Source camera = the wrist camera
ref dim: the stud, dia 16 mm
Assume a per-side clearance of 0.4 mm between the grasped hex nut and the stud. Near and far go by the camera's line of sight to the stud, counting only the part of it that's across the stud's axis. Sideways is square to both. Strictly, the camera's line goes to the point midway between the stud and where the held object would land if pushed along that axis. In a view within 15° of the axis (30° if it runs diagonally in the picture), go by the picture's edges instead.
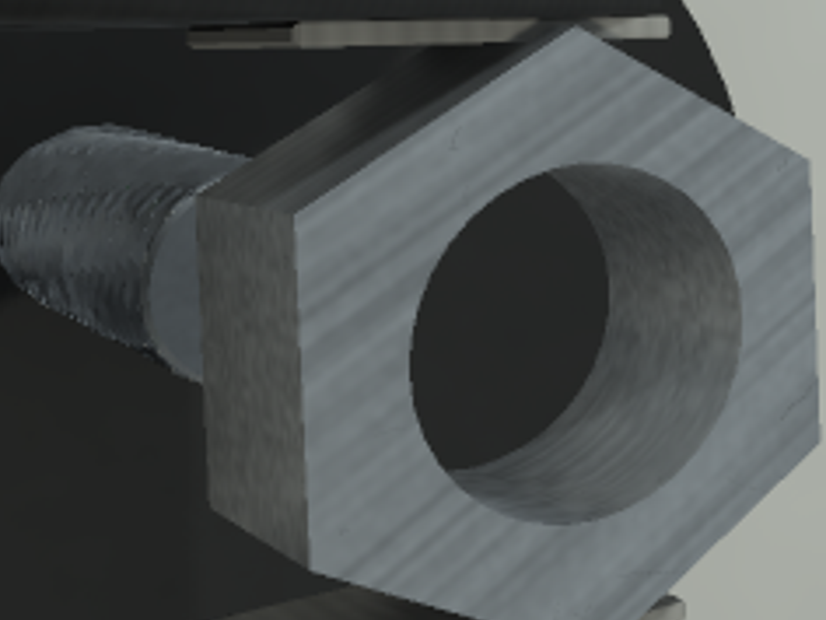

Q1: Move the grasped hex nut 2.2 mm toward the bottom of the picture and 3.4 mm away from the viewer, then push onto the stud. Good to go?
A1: No. Swing the grasped hex nut's tail end 2° away from the viewer, pivoting on its leading end. Then make that move, and guide it straight on.
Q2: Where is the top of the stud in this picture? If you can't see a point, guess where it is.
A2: (265, 280)
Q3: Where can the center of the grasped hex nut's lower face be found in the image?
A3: (464, 310)
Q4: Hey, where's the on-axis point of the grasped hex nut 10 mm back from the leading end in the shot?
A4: (552, 333)
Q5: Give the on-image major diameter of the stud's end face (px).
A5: 230
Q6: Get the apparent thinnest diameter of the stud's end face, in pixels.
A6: 202
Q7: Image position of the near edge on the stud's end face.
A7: (161, 244)
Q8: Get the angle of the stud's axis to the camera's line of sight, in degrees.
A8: 21
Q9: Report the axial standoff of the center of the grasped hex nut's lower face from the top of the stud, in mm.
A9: 34.5
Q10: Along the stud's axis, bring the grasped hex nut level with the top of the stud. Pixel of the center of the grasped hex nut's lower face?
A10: (232, 233)
